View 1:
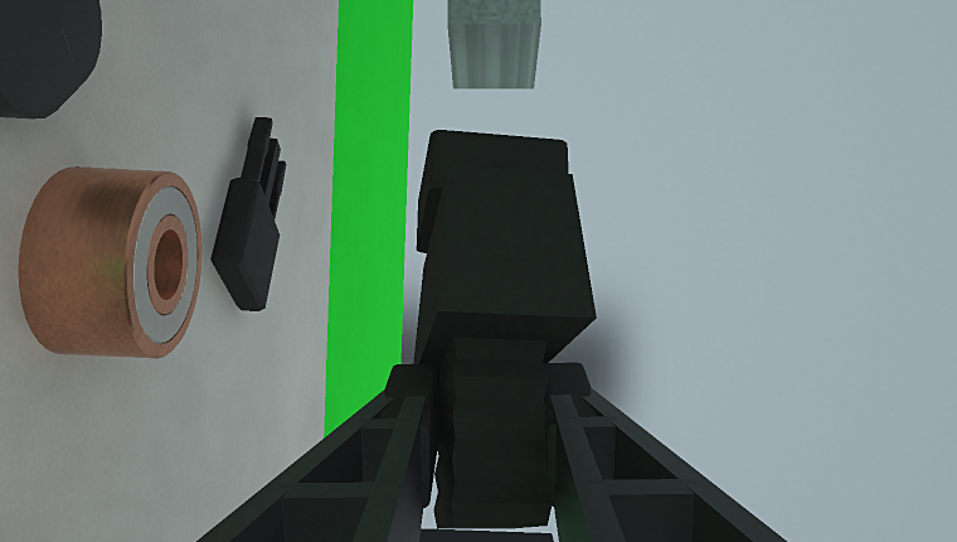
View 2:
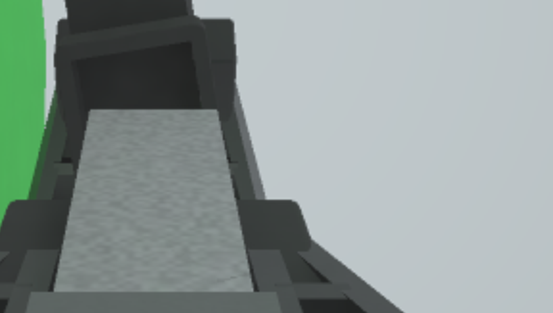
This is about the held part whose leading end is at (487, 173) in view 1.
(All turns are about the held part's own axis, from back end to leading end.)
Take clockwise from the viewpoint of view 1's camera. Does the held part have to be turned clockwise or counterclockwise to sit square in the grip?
Counterclockwise
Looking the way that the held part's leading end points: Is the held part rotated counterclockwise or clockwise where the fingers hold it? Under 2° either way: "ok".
Clockwise
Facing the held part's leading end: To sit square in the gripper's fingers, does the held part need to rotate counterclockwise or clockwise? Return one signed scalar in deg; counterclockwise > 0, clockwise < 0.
-9
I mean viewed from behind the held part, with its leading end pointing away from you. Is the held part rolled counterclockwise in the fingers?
No
